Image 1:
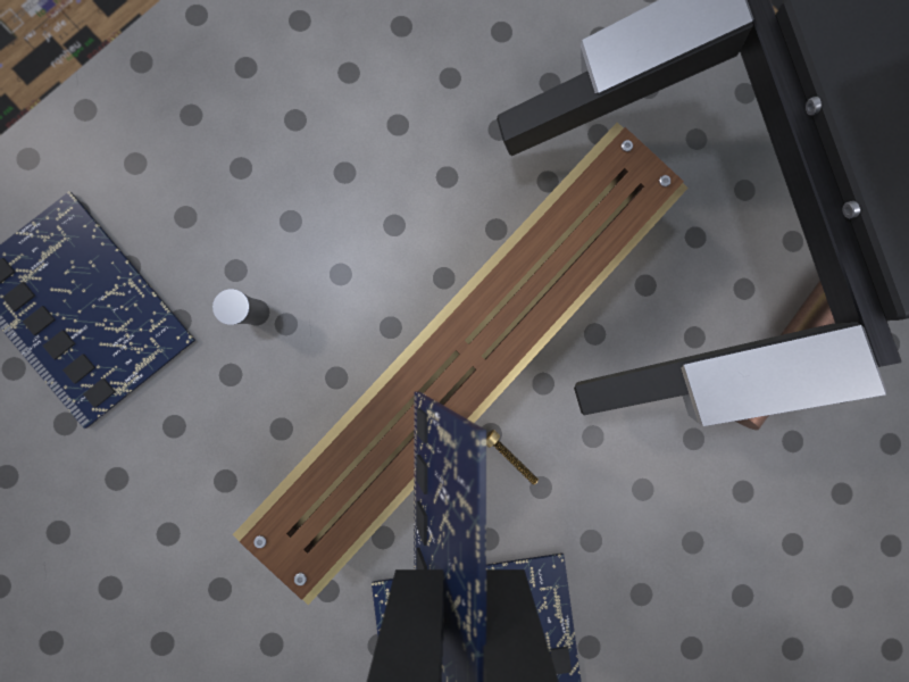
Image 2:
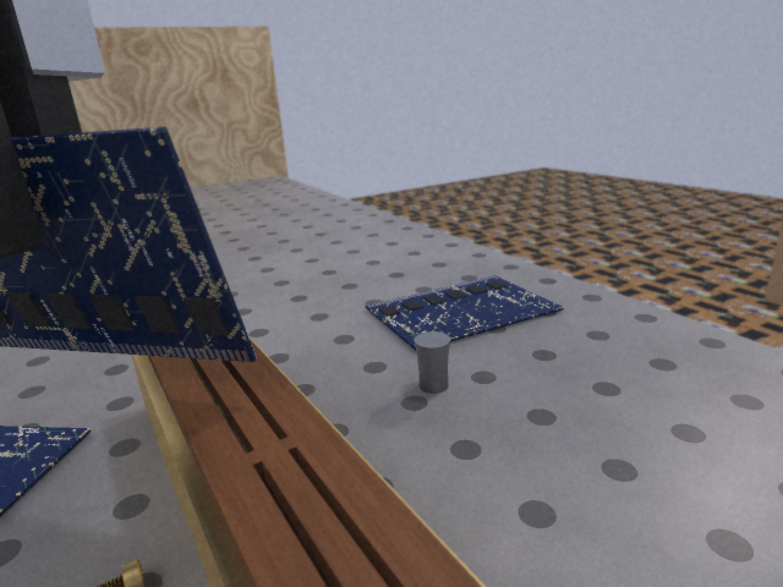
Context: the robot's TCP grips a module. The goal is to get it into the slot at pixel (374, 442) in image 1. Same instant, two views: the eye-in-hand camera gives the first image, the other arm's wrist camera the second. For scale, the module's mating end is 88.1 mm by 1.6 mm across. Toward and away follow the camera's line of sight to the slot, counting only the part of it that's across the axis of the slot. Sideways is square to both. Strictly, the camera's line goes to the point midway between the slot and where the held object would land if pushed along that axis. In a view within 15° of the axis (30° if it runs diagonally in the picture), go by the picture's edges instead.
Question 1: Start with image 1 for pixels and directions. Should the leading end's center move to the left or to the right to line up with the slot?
Left

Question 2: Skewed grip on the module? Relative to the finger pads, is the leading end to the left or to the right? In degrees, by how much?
Left, 17°

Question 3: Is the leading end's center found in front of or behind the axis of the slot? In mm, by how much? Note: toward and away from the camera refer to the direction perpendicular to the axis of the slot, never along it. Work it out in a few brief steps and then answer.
Image 1: leading end at x=416, y=525, slot at x=374, y=442
Image 2: leading end at x=116, y=352, slot at x=229, y=366
Let g be the gap along the axis, d the offset away from image 1's camera, and s the offset to the right in image 1
s ≈ 23.4 mm
In image 1 it looks 12.6 mm out along the axis: 0.28 g + 0.92 d - 0.28 s = 12.6
In image 2 it looks 10.9 mm out along the axis: 0.89 g + 0.37 d - 0.25 s = 10.9
Solving: g = 11.6 mm, d = 17.3 mm
Final answer: Behind, 17.3 mm

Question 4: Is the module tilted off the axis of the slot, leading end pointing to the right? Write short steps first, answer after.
Leading end at x=416, y=525
50 mm back along its center line: x=462, y=635
If it were straight, that would be at x=398, y=638
The difference has a component of 60.8 px to the right
At about 4.95 px/mm, that's 60.8 / 4.95 = 12.3 mm
Its rear end leans asin(12.3 / 50) = 14° that way, so its leading end points to the left
Final answer: No

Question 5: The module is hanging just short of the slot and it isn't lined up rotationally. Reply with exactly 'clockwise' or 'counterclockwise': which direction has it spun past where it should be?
counterclockwise

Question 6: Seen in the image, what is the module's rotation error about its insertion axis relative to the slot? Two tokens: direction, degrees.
anticlockwise 43
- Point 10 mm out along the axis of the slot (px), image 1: x=368, y=449
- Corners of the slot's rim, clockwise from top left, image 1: x=452, y=353, x=457, y=357, x=293, y=534, x=289, y=530
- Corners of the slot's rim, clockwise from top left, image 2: x=193, y=322, x=198, y=321, x=285, y=433, x=277, y=436
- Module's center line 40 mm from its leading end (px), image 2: x=42, y=227
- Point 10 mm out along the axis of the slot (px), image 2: x=223, y=337
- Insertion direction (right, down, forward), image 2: [0.06, 0.93, 0.36]
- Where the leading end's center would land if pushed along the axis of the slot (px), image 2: x=126, y=387
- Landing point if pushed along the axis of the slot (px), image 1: x=418, y=511
